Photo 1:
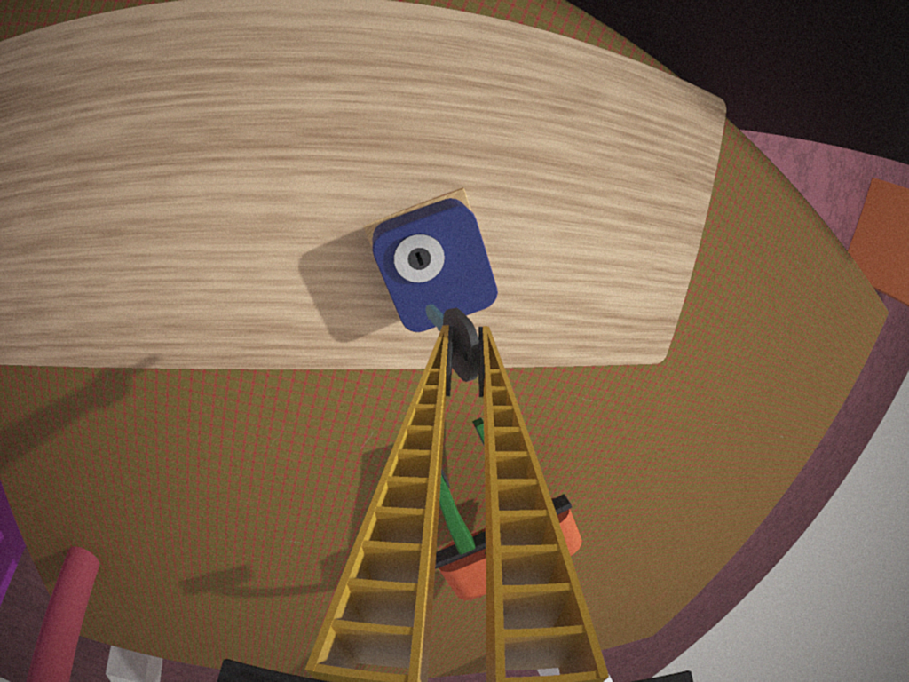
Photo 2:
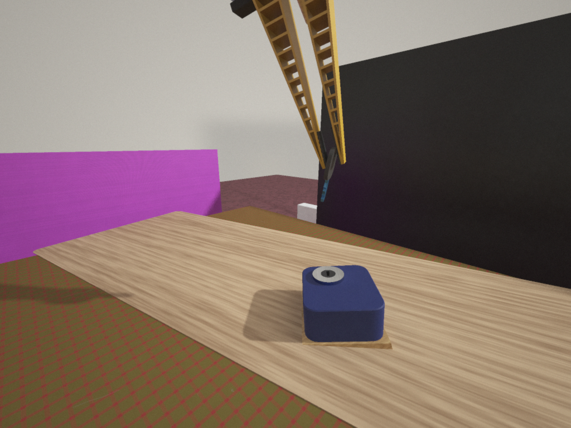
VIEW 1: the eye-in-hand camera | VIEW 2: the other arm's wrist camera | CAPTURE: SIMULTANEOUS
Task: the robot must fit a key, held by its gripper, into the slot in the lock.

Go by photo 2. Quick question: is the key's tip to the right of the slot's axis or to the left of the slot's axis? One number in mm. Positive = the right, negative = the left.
-3.4
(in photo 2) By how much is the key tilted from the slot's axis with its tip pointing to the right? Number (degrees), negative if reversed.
-14
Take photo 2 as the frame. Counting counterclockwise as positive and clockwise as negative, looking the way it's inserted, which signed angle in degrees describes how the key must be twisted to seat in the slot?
17°
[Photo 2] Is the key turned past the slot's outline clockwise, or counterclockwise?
clockwise
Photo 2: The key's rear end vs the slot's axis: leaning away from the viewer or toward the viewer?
Toward
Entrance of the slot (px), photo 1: [419, 258]
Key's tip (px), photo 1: [428, 309]
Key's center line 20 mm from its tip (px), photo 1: [446, 329]
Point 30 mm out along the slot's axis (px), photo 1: [425, 276]
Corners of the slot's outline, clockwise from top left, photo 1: [414, 253], [419, 251], [424, 264], [419, 266]
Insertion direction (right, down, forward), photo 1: [-0.16, -0.47, 0.87]
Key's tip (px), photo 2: [322, 201]
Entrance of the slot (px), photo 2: [328, 273]
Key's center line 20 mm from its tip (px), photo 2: [327, 178]
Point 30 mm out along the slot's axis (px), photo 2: [327, 244]
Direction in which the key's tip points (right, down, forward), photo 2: [-0.15, 0.90, 0.40]
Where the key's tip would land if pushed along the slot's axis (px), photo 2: [324, 273]
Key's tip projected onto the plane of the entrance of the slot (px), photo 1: [413, 260]
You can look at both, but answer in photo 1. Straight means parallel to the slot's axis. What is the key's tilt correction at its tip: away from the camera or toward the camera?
The tip needs 6° away from the camera.
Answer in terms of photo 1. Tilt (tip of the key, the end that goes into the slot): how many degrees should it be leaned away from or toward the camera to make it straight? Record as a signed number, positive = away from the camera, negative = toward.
6°
